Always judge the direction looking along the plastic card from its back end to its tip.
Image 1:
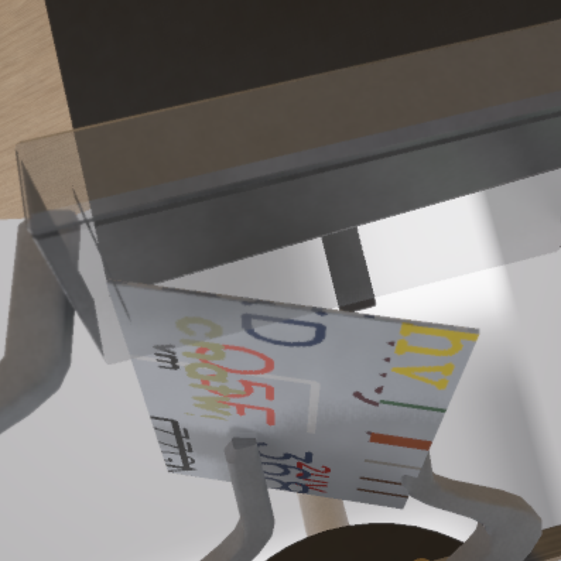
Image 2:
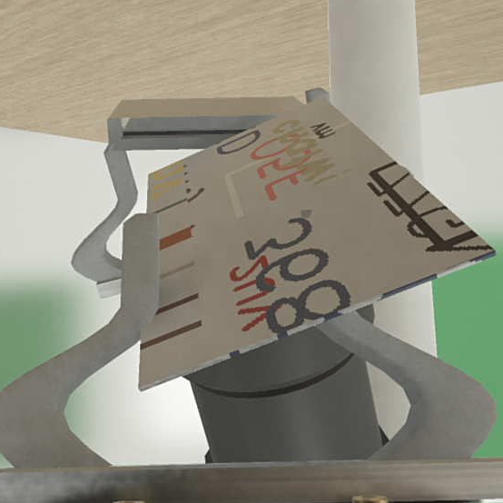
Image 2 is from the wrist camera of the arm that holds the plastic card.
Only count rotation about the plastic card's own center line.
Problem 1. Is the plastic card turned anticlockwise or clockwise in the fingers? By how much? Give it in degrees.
23 degrees anticlockwise

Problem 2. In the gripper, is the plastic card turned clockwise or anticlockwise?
anticlockwise

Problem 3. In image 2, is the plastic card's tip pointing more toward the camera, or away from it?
away
